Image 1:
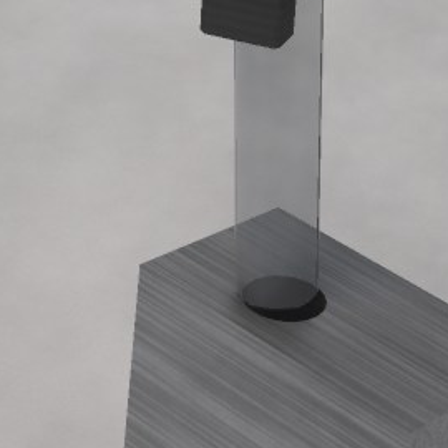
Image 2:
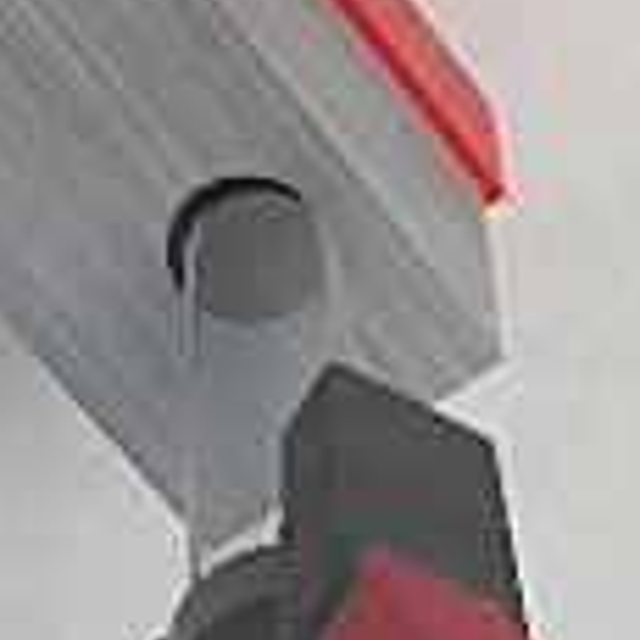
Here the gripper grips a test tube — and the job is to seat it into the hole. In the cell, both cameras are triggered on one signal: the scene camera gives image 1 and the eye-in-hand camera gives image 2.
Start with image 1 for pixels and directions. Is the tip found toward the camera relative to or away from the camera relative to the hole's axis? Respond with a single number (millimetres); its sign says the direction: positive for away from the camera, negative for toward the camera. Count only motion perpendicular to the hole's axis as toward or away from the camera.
+0.3
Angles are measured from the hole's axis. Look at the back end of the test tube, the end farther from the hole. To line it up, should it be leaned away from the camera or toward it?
Toward it
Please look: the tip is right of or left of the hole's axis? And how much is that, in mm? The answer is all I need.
Left, 1.7 mm
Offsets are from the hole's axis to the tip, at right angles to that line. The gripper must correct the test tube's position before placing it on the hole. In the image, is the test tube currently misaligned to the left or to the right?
To the left
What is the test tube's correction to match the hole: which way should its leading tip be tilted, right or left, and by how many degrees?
Left, 6 degrees
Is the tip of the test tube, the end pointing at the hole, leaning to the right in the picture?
Yes
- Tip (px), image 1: (276, 292)
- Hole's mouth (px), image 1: (284, 298)
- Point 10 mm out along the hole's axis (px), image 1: (290, 256)
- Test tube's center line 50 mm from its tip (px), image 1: (278, 62)
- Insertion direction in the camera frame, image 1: [-0.17, 0.86, 0.49]
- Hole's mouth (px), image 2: (246, 250)
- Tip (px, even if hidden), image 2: (260, 260)
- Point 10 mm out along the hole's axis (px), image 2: (239, 284)
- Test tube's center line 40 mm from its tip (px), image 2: (278, 446)
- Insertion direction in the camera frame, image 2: [0.04, -0.53, 0.85]
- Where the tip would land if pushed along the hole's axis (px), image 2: (261, 256)
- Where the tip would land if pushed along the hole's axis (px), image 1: (276, 296)
